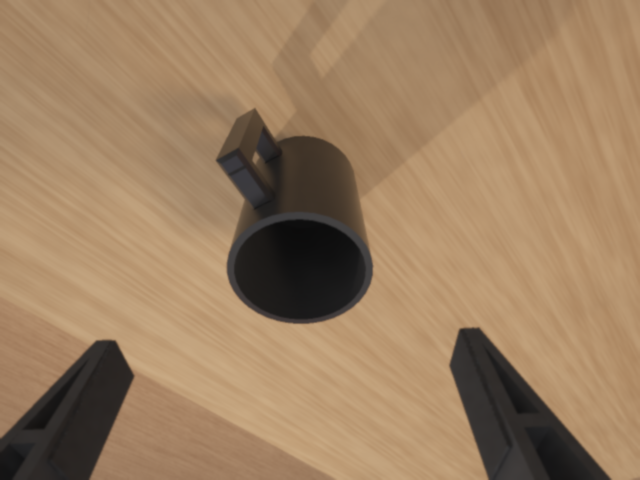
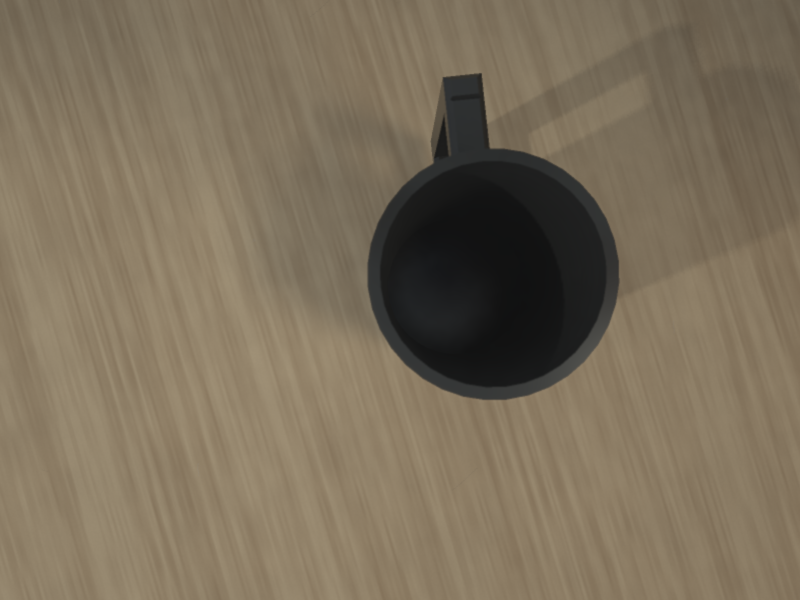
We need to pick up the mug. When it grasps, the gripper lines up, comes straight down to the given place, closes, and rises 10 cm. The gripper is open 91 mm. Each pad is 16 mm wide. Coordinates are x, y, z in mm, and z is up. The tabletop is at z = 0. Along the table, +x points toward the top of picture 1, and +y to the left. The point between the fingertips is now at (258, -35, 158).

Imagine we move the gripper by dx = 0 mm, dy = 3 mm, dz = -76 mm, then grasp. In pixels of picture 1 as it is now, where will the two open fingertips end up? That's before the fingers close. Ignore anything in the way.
(188, 213) and (394, 206)

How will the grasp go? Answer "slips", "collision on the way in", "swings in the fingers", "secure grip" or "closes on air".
slips
